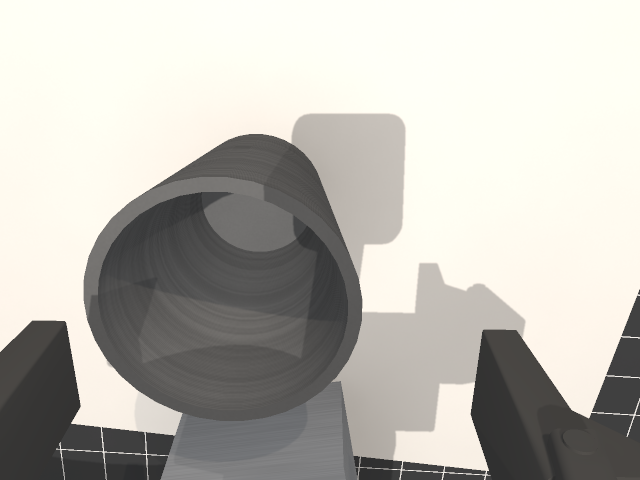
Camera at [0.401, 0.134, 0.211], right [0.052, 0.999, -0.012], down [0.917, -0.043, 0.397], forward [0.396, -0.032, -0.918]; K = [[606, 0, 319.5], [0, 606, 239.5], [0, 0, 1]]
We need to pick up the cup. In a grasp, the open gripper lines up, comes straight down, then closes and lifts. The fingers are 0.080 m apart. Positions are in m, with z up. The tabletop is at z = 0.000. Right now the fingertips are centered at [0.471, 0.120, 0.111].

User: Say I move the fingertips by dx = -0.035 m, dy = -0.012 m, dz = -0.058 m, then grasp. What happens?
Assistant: It slips out as the fingers close.

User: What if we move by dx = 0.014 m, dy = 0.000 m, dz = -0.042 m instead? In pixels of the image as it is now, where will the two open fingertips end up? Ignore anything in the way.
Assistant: [144, 317] and [438, 323]

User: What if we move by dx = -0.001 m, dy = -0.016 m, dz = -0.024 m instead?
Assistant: [45, 303] and [385, 310]

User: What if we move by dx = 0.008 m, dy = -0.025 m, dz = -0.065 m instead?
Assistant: [81, 263] and [345, 268]

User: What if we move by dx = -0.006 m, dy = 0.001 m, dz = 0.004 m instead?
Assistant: [64, 349] and [488, 358]

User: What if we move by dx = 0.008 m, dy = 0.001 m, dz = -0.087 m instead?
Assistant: [181, 233] and [420, 238]

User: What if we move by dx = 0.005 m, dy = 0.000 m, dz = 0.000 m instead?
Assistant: [78, 385] and [475, 393]

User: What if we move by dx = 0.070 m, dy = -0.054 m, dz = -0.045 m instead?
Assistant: [6, 473] and [259, 478]
